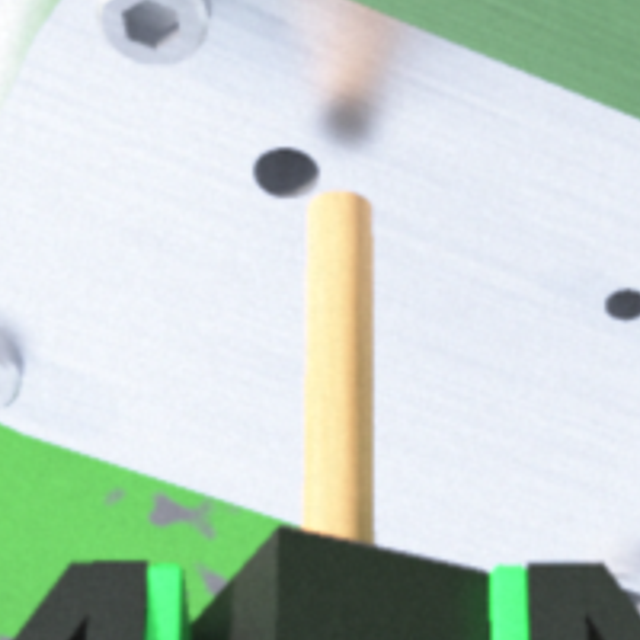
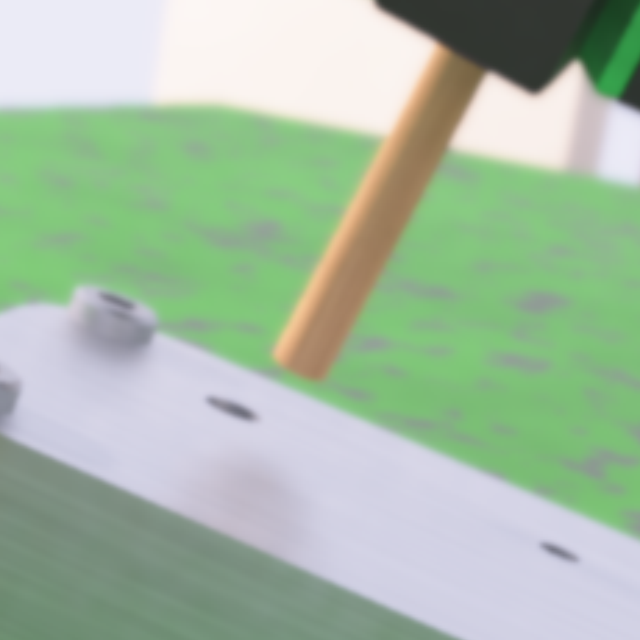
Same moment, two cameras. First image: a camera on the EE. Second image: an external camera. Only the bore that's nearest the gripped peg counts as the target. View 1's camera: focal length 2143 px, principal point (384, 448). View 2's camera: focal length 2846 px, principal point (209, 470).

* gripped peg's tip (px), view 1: (340, 210)
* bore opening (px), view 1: (286, 173)
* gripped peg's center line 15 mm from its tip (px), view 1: (339, 417)
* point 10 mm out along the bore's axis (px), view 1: (275, 282)
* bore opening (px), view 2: (233, 409)
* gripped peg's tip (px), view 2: (300, 365)
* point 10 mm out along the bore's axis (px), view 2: (285, 278)
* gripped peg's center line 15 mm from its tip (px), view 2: (395, 184)
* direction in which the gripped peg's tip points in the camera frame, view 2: [-0.42, 0.81, 0.40]
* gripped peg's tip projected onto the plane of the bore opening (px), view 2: (277, 420)
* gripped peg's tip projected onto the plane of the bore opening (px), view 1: (343, 164)
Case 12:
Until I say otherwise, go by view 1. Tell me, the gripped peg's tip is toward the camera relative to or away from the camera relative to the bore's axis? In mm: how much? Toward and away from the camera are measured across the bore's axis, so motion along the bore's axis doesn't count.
1.1 mm toward
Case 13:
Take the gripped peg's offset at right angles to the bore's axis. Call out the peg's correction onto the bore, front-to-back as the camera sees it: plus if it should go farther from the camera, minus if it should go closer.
+1.1 mm
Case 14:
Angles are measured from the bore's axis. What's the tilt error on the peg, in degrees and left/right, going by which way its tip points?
3° left
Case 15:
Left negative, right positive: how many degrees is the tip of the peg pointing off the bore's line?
-3°
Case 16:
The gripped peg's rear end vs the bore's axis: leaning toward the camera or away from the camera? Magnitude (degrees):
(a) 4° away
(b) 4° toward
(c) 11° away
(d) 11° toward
c
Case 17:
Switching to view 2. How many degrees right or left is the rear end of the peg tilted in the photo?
5° right.
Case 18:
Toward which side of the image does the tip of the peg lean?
Left
